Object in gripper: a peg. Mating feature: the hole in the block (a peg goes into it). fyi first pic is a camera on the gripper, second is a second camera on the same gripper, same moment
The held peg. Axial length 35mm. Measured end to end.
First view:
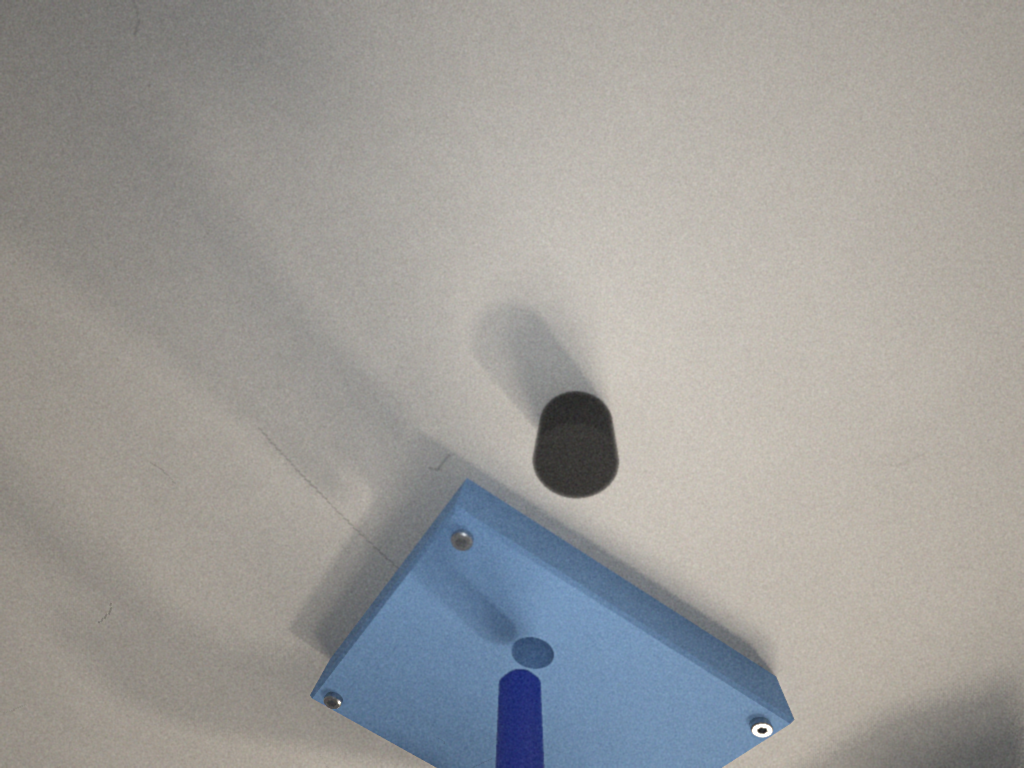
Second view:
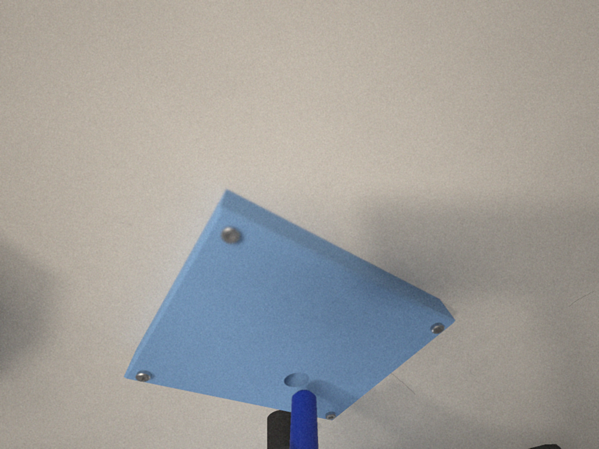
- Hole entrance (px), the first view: (532, 653)
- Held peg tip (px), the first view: (519, 677)
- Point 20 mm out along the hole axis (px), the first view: (522, 745)
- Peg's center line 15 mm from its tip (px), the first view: (519, 756)
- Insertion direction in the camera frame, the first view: [0.12, -0.35, 0.93]
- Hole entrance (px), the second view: (296, 380)
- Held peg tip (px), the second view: (304, 394)
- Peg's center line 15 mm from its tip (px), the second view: (304, 440)
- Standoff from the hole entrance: 6.1 mm
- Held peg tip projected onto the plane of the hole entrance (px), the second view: (302, 378)
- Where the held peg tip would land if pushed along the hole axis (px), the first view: (523, 653)

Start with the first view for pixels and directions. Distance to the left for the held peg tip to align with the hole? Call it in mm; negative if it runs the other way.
-2.2

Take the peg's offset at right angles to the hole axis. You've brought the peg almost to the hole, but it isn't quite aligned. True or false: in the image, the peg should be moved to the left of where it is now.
False

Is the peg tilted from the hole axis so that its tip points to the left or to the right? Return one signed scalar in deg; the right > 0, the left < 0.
-7

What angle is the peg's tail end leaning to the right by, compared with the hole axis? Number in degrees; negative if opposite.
7

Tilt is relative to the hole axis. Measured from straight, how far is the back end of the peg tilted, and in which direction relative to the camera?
5°, away from the camera

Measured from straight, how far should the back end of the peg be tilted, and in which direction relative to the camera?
5°, toward the camera

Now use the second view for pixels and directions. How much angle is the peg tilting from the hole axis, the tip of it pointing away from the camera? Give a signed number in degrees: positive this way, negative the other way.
5

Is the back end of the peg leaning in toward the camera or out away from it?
toward
